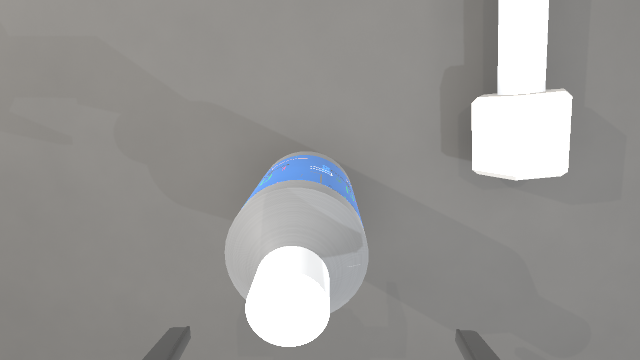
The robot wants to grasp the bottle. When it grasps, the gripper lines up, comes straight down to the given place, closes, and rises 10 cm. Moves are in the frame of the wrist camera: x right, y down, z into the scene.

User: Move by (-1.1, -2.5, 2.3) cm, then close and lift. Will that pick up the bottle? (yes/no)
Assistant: no

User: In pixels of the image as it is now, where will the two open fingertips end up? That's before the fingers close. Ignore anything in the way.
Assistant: (182, 240) and (403, 242)
